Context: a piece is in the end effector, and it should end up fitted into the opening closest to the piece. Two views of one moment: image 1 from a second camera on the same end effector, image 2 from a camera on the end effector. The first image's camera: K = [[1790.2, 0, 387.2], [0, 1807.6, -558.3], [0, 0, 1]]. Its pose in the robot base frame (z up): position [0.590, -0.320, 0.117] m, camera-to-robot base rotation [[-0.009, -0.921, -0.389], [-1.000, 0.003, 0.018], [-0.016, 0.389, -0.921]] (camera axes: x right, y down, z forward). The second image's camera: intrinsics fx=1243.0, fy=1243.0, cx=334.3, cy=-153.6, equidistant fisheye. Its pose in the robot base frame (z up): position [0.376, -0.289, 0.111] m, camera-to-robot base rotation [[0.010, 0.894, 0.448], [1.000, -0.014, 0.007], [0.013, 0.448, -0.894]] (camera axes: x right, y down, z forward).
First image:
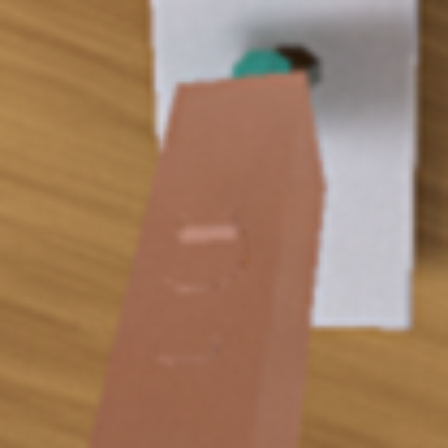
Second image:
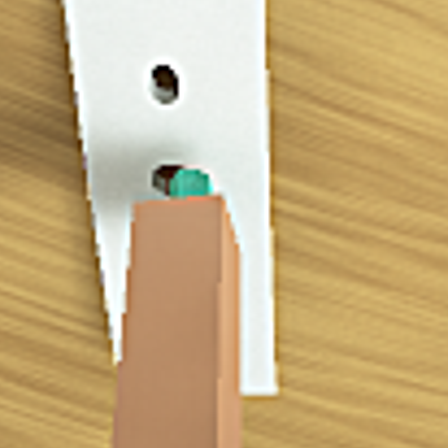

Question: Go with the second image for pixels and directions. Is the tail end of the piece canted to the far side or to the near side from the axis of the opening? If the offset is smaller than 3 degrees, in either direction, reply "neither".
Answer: Far side
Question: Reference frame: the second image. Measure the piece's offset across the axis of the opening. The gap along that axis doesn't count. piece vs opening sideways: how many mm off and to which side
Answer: 2.4 mm, right
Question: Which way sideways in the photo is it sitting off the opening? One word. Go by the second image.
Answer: right
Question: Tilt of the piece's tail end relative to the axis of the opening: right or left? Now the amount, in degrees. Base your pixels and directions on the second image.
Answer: 2.6 degrees right
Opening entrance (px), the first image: x=291, y=70
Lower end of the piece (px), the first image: x=263, y=72
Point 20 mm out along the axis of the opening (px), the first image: x=274, y=257
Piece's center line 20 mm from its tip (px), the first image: x=233, y=245
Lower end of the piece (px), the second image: x=191, y=182
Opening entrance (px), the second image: x=172, y=180
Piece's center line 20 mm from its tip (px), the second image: x=184, y=308
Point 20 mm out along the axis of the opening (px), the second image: x=156, y=297
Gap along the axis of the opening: 0.4 mm
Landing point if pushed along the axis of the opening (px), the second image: x=191, y=180
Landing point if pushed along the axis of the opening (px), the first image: x=263, y=69
